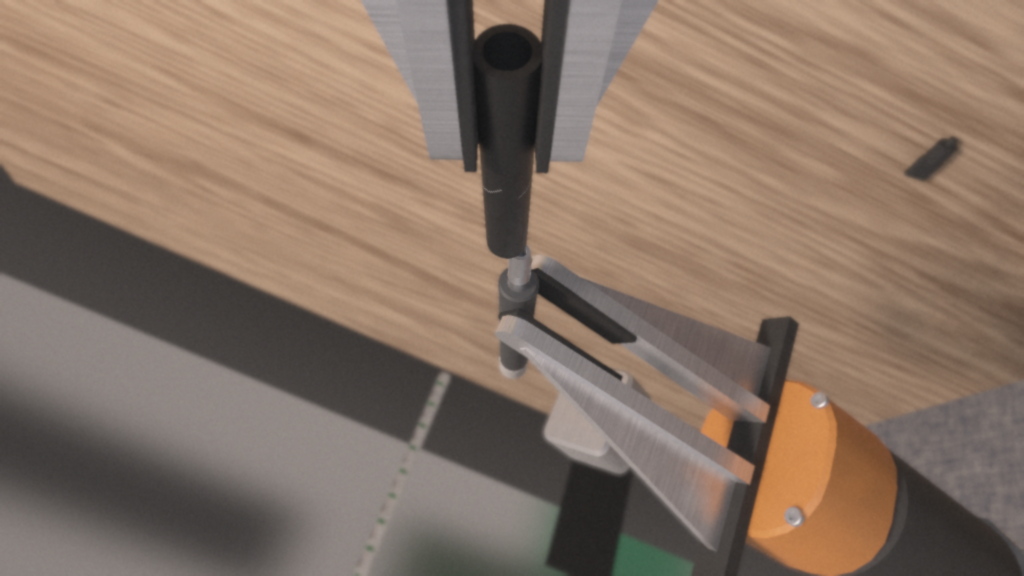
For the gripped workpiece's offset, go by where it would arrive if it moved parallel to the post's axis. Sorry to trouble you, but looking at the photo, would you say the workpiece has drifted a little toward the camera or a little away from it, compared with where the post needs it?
toward
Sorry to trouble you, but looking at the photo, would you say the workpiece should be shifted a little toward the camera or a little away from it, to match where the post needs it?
away
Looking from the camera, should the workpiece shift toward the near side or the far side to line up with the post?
Far side
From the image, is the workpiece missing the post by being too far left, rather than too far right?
Yes
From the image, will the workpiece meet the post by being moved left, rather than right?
No
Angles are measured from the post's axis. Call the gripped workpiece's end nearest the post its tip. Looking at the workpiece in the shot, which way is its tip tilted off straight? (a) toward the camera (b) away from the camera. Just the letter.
b
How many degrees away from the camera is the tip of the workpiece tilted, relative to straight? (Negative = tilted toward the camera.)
3°
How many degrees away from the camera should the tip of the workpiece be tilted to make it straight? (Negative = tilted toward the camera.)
-3°
